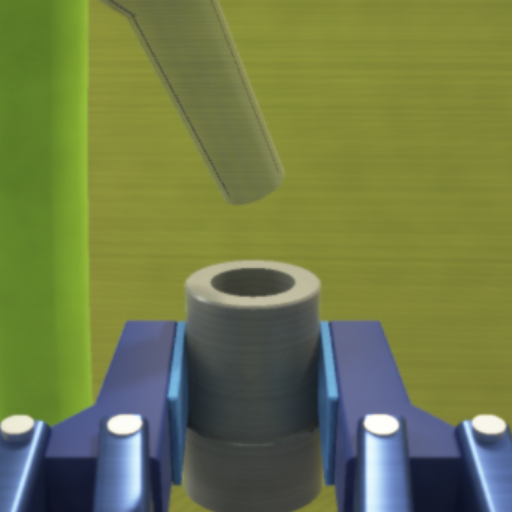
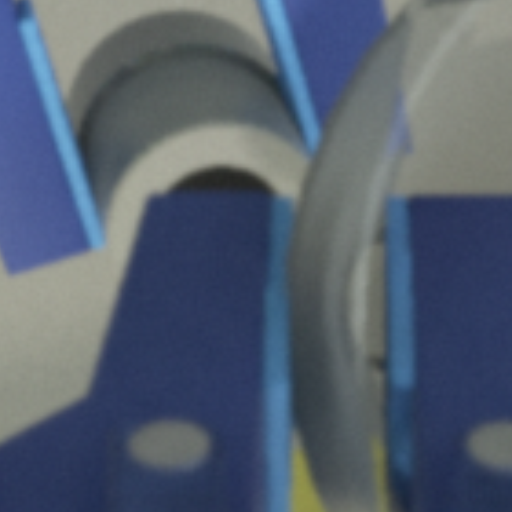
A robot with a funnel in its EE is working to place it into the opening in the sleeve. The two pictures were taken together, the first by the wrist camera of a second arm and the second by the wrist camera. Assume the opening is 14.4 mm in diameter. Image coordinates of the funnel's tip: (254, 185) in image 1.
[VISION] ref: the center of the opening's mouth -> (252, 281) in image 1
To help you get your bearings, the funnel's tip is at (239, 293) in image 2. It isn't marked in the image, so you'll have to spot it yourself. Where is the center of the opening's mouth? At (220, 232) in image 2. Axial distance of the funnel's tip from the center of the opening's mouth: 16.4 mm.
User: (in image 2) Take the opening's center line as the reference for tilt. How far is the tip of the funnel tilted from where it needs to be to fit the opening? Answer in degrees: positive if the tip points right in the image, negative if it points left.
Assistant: -23°
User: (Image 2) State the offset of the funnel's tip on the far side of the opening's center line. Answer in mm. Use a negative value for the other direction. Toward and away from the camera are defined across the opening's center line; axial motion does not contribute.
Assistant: 0
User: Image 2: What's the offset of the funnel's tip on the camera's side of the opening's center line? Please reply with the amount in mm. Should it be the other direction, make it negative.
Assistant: 0
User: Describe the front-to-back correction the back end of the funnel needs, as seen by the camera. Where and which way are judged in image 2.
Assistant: Leaning away from the camera
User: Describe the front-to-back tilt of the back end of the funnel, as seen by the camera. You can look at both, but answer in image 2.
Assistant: Leaning toward the camera
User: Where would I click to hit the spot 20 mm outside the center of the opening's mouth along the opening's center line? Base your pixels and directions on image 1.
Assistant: (252, 164)
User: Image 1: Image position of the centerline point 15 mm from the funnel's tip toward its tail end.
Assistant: (217, 104)
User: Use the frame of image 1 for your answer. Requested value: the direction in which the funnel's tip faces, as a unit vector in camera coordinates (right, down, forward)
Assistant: [0.38, 0.73, 0.57]
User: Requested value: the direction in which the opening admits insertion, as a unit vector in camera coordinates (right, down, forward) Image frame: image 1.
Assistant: [0.00, 0.91, 0.42]
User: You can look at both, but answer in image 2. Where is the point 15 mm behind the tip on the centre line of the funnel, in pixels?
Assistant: (311, 297)
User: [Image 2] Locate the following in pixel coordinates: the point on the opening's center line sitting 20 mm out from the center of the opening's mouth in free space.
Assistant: (246, 303)
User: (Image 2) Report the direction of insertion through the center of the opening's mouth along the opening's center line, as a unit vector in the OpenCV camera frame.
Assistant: [-0.19, -0.37, 0.91]
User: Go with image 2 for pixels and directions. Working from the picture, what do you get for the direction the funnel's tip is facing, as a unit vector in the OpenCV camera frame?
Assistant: [-0.48, -0.03, 0.88]
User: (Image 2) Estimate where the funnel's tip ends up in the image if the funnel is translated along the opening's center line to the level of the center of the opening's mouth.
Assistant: (218, 235)
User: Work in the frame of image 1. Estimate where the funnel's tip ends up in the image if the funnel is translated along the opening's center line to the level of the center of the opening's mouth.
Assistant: (254, 281)
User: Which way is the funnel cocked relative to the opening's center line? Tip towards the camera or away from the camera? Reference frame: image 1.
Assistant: away
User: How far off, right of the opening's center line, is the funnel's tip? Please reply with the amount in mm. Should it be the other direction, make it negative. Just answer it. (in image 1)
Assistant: 0
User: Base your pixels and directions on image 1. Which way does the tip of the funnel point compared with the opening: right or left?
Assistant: Right
